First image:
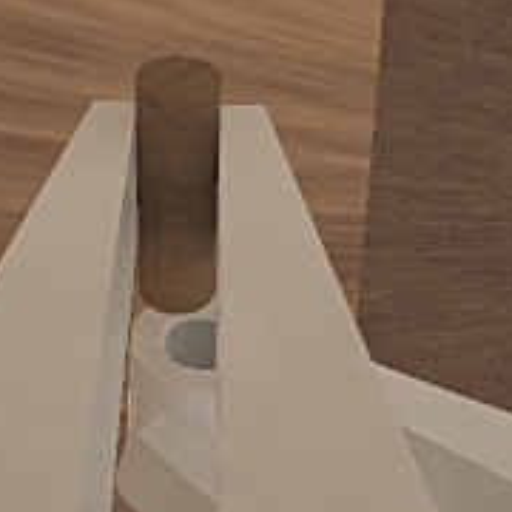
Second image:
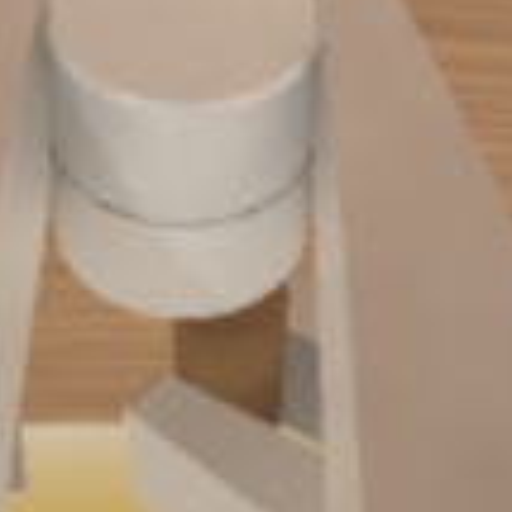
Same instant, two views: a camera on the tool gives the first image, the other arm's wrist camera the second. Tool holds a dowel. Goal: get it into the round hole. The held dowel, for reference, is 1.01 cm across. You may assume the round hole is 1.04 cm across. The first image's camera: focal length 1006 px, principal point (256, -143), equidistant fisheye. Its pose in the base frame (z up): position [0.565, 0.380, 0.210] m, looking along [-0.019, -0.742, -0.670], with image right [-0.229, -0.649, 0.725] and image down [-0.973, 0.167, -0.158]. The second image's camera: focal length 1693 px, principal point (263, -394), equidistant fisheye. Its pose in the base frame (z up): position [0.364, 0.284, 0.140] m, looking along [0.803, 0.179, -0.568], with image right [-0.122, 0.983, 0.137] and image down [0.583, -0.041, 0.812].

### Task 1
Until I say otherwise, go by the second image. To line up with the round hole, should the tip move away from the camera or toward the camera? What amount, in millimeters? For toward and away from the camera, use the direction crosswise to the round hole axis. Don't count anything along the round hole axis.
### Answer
2.0 mm toward
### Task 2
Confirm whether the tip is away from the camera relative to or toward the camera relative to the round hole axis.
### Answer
Away
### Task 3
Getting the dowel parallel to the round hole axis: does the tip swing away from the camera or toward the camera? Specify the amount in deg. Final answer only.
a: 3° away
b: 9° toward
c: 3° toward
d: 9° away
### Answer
a
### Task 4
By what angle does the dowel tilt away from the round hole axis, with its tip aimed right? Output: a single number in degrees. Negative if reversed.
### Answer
-1
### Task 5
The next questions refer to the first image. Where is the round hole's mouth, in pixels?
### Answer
(201, 339)
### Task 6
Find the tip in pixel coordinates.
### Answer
(177, 289)
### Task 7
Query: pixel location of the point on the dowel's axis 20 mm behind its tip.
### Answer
(177, 170)
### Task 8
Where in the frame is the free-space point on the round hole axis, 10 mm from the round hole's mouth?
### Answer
(206, 290)
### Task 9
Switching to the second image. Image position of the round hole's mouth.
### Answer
(180, 221)
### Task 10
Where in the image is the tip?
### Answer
(230, 293)
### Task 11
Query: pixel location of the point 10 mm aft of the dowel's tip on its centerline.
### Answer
(229, 353)
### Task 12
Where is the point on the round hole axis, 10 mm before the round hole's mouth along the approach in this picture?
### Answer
(179, 294)
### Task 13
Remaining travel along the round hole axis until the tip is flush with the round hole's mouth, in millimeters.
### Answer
12.2 mm
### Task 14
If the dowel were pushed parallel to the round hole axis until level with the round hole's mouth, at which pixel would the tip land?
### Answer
(234, 204)
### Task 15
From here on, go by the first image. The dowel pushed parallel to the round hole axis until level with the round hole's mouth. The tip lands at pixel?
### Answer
(172, 350)
